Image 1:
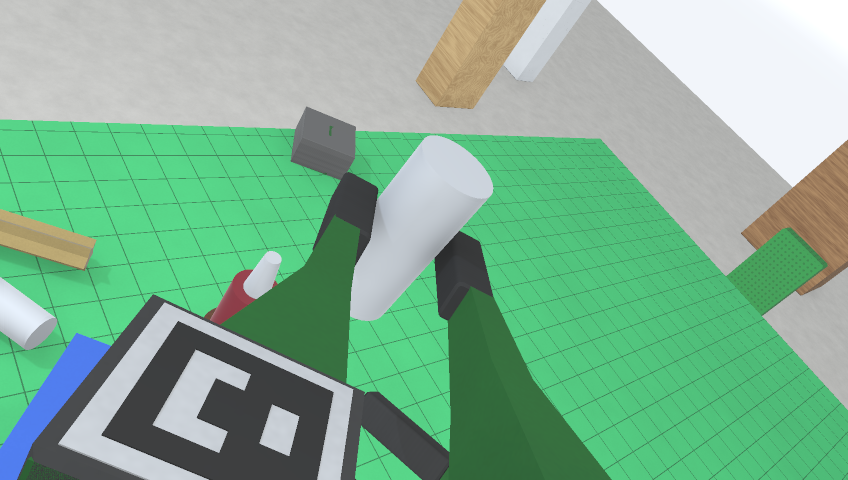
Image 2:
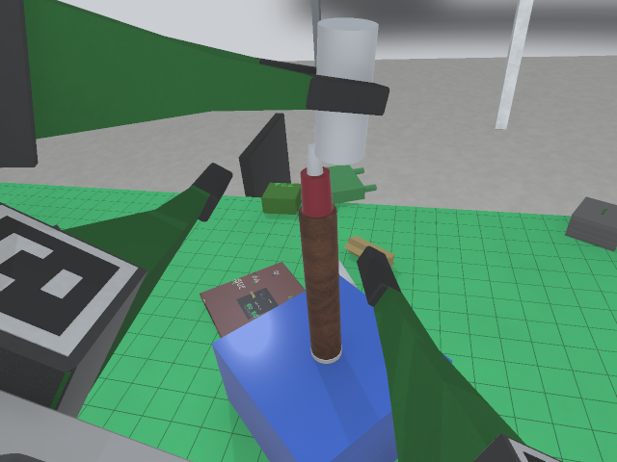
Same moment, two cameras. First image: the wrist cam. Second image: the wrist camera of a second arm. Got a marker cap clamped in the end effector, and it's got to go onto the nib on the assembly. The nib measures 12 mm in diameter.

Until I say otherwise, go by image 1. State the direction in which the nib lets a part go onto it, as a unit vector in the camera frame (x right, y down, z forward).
[-0.48, 0.66, 0.58]
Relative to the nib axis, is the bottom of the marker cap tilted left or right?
Left
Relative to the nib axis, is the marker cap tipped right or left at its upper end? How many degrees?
5 deg right
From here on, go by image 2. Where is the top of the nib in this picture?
[313, 145]
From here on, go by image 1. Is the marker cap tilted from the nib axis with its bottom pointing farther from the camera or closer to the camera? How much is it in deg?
3 deg closer
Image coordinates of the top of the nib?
[273, 257]
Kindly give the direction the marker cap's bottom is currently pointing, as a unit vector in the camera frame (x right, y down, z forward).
[-0.56, 0.64, 0.53]
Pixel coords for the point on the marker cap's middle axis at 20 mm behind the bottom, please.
[406, 228]
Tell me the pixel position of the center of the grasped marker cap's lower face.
[354, 290]
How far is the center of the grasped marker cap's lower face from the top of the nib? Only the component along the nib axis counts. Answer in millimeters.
3 mm
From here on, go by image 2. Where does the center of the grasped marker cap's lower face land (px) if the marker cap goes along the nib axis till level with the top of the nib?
[339, 163]
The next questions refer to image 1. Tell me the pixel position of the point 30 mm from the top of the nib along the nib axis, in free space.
[330, 152]
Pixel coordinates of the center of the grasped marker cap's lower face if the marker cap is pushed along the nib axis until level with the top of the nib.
[347, 300]
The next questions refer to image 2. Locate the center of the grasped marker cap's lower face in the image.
[339, 153]
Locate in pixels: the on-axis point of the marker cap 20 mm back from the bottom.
[343, 90]
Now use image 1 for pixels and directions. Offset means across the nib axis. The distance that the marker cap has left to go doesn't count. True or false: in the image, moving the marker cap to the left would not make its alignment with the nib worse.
True
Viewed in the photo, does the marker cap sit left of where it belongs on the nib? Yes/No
No
